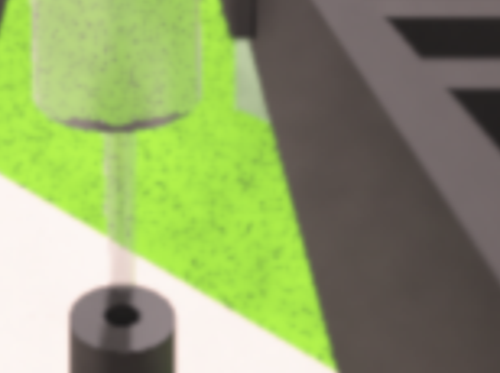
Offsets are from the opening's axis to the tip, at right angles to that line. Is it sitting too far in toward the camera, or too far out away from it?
Too far out away from it
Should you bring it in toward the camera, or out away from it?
In toward the camera
